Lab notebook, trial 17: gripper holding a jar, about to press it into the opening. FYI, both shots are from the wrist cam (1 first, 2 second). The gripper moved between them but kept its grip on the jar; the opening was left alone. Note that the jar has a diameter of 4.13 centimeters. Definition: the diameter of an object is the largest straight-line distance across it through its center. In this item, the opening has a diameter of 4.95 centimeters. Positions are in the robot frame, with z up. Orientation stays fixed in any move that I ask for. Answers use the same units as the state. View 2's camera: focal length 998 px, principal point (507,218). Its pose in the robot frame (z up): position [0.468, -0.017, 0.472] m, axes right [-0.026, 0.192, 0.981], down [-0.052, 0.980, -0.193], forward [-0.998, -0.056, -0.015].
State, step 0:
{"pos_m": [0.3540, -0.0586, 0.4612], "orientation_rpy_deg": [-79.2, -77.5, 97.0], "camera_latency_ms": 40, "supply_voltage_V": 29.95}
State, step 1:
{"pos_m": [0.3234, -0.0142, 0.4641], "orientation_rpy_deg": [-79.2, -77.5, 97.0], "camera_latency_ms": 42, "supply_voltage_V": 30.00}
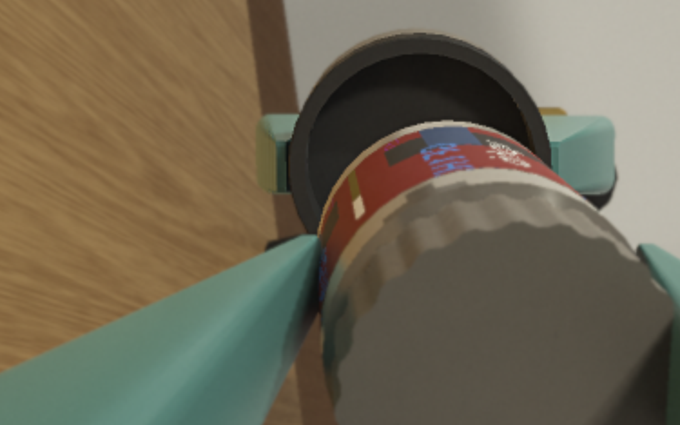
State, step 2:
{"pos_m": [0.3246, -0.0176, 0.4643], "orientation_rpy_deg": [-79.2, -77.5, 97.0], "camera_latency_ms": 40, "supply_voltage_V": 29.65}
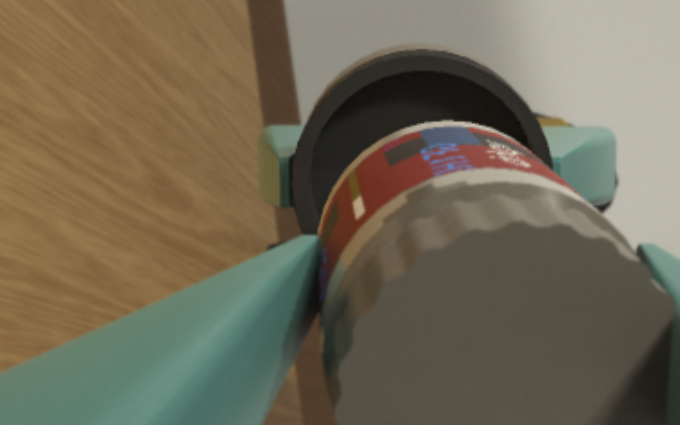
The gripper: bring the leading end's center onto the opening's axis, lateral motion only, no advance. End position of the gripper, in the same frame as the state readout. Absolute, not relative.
[0.3240, -0.0156, 0.4625]
